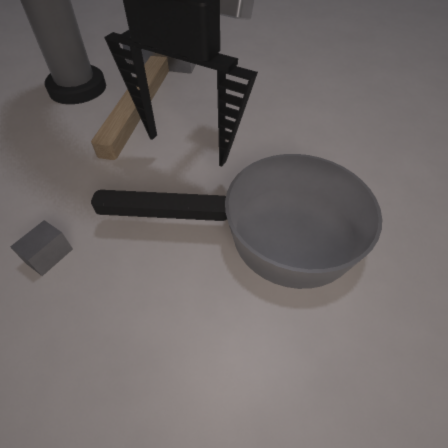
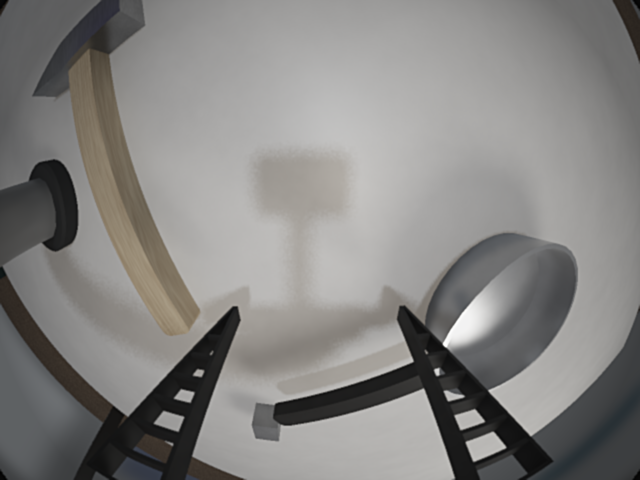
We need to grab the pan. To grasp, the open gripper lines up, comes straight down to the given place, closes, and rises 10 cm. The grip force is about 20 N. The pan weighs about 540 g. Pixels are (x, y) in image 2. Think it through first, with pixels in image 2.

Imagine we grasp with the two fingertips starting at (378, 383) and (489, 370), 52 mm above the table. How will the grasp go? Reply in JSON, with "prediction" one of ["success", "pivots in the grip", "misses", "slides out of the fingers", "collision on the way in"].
Way in: clear.
Between the pads: nothing. They close 5 mm short of it.
Answer: {"prediction": "misses"}
